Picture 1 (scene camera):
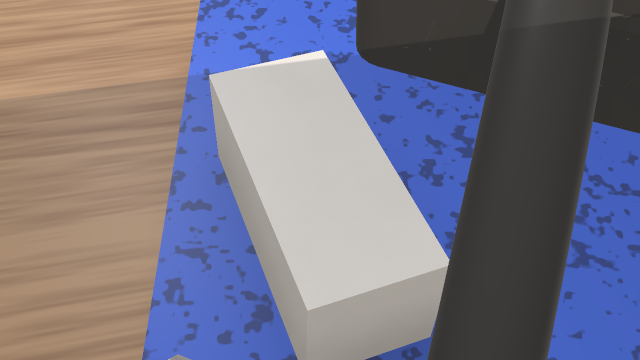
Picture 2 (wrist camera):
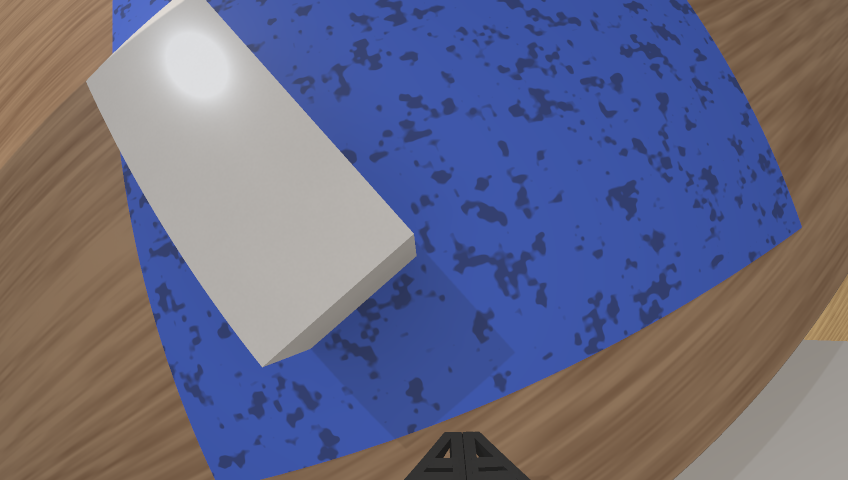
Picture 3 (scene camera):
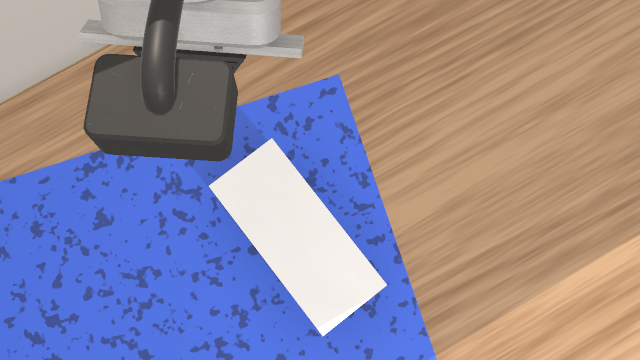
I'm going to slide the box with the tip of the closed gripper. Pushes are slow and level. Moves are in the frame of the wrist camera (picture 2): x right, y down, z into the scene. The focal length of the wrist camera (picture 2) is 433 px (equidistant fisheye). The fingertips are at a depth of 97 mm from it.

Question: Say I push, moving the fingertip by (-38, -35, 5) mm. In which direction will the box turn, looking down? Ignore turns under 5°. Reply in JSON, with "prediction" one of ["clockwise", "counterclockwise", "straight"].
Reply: {"prediction": "straight"}
